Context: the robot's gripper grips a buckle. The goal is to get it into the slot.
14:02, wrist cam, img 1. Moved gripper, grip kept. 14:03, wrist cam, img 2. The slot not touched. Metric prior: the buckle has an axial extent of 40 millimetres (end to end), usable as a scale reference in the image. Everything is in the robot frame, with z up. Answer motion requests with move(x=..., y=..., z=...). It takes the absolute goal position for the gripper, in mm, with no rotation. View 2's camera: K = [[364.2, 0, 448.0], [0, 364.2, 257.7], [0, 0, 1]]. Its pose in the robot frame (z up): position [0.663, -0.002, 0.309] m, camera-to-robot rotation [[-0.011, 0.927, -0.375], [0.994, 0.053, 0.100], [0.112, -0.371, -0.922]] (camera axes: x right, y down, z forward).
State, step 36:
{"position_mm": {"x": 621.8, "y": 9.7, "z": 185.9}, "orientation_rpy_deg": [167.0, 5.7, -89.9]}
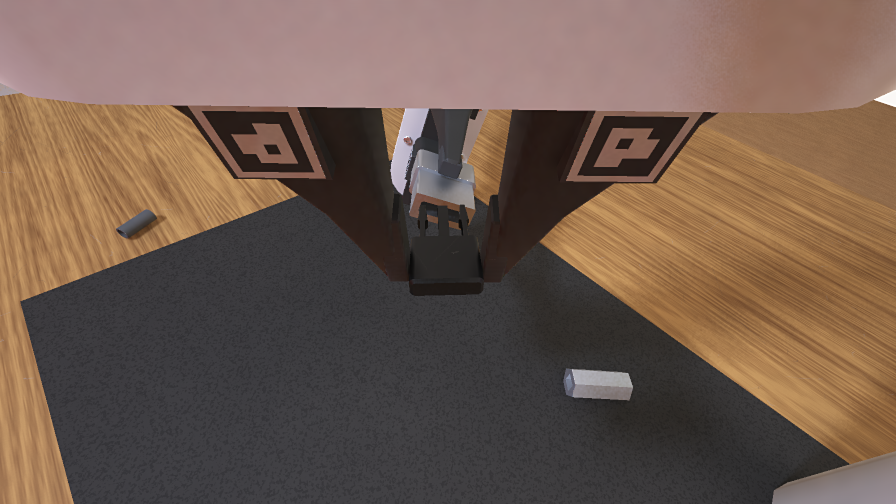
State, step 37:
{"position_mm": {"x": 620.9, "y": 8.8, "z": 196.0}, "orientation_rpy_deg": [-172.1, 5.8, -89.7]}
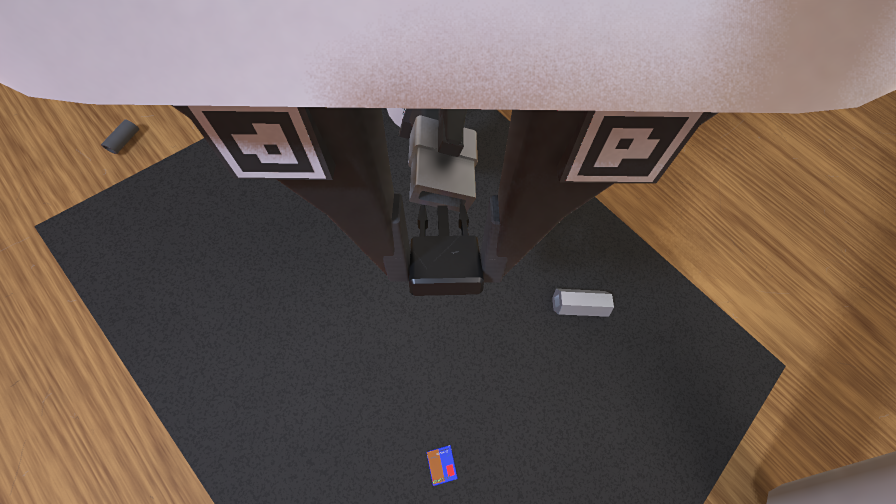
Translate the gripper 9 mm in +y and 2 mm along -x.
move(x=618.9, y=17.8, z=196.0)
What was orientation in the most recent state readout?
[-172.1, 5.8, -89.7]
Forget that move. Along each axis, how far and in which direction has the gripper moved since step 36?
{"x": -0.9, "y": -0.9, "z": 10.1}
